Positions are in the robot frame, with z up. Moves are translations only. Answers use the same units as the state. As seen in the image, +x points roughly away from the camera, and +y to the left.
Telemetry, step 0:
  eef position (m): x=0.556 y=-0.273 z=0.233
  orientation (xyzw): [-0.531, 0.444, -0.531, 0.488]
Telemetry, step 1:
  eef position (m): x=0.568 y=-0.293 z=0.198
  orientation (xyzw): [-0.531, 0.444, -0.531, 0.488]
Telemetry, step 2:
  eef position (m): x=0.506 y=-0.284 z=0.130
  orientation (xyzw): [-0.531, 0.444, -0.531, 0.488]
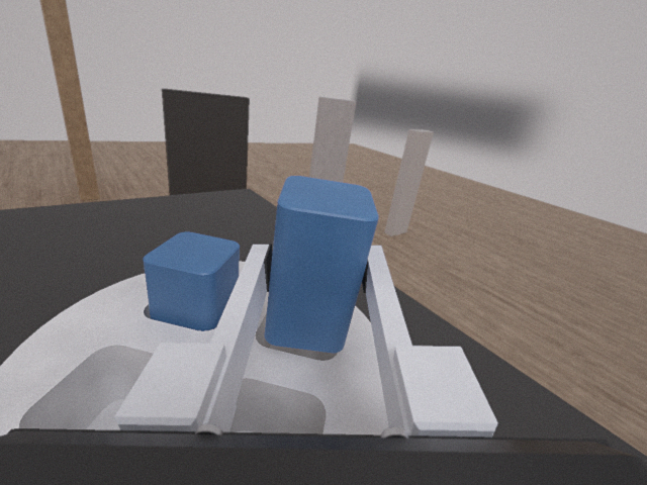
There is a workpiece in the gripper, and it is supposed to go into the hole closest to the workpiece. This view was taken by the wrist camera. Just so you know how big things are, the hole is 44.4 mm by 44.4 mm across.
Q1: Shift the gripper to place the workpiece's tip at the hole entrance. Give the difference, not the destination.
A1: x=0.010 y=0.002 z=-0.012

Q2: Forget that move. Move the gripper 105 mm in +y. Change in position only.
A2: x=0.000 y=0.105 z=0.000
